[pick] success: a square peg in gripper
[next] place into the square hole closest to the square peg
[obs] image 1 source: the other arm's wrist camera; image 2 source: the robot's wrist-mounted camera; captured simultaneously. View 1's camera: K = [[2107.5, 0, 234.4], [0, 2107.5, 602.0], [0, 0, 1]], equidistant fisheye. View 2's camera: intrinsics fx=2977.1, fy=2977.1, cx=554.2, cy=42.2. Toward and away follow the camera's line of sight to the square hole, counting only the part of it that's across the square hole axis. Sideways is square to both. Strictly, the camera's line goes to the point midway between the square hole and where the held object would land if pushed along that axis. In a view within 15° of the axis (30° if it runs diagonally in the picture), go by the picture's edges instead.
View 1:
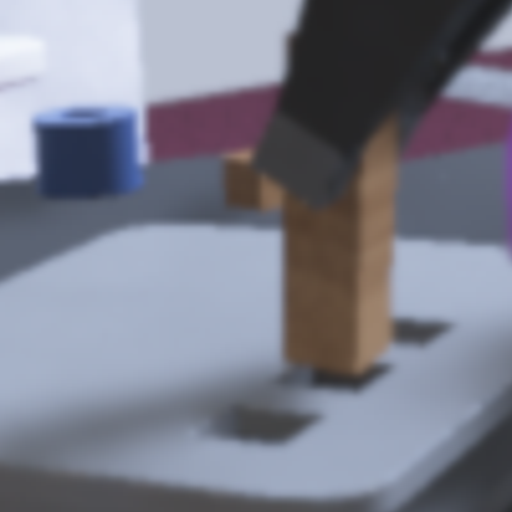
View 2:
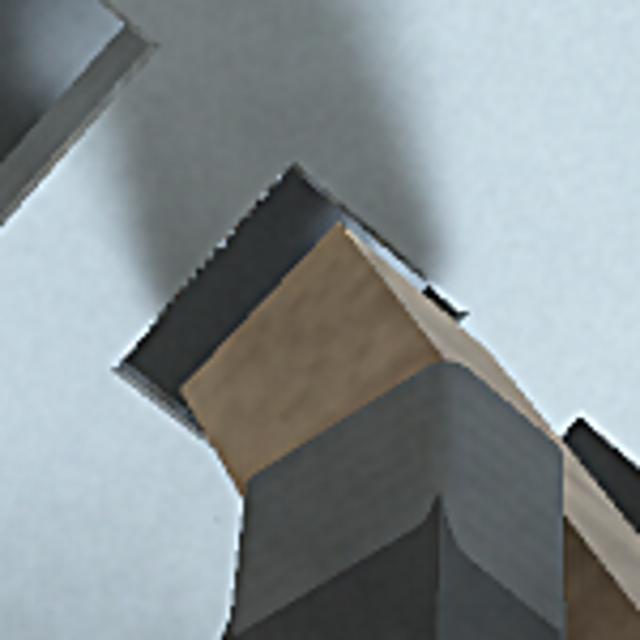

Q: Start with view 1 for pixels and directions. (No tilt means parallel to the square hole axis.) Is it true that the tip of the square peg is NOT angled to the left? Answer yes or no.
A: no
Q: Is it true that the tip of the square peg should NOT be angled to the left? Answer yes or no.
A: yes
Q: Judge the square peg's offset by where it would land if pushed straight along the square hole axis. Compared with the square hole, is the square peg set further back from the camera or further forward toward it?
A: Further back
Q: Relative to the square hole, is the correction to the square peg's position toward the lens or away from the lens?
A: Toward the lens
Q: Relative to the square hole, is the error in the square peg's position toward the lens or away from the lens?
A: Away from the lens
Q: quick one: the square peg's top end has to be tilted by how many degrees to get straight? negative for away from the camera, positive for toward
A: -4°
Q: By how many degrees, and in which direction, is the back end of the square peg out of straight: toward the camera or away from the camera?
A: 4°, toward the camera
